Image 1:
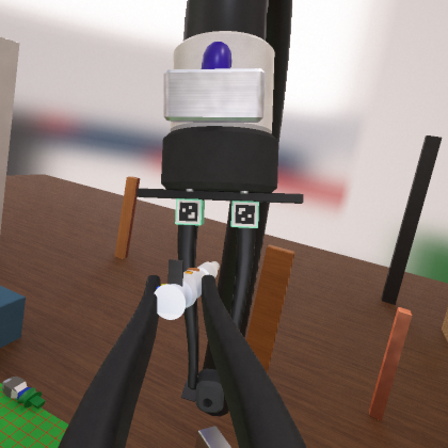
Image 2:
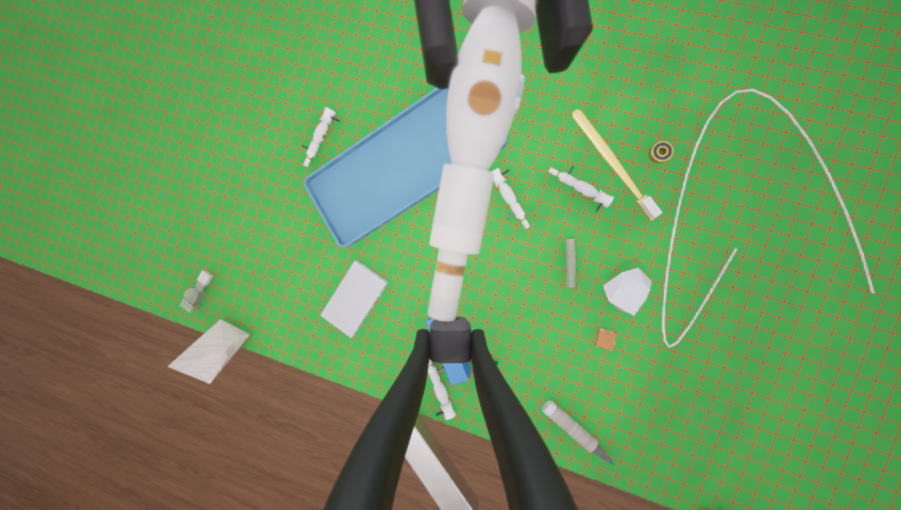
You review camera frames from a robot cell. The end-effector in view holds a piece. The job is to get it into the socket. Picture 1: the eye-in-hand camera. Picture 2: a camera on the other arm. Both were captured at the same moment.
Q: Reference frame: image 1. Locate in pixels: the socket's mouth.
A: (207, 403)
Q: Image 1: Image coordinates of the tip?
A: (214, 266)
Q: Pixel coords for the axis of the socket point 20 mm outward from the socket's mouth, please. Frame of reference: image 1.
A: (204, 425)
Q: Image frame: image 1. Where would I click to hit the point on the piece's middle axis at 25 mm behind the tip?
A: (202, 275)
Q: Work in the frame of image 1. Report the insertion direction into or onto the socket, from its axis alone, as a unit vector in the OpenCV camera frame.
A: [0.15, -0.09, 0.98]
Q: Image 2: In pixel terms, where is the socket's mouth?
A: (453, 318)
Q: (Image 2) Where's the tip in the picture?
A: (441, 316)
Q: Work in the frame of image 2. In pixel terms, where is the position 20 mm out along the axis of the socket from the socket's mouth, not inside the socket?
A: (453, 274)
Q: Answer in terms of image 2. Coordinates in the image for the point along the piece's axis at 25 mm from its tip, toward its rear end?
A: (465, 191)
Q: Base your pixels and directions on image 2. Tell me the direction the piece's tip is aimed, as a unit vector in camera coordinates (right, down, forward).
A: [-0.18, 0.97, 0.13]
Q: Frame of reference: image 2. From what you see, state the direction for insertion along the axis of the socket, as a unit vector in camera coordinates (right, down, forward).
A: [0.00, 1.00, 0.05]
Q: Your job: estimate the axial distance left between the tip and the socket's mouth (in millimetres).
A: 21.1
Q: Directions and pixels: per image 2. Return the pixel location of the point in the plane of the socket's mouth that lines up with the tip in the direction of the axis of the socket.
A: (441, 420)
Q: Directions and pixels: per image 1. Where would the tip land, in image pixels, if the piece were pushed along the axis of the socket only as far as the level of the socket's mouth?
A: (216, 256)
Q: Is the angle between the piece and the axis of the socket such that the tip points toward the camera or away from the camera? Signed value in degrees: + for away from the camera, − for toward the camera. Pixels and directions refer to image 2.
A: 4.7
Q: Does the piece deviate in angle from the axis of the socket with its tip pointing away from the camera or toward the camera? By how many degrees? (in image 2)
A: 4.7° away
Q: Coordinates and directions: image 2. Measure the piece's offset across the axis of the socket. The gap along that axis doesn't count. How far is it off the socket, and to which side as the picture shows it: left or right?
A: 3.2 mm to the left
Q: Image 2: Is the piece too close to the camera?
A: Yes.
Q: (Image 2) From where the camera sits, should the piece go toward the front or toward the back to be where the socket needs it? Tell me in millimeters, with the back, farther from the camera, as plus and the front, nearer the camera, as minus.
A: +95.5 mm
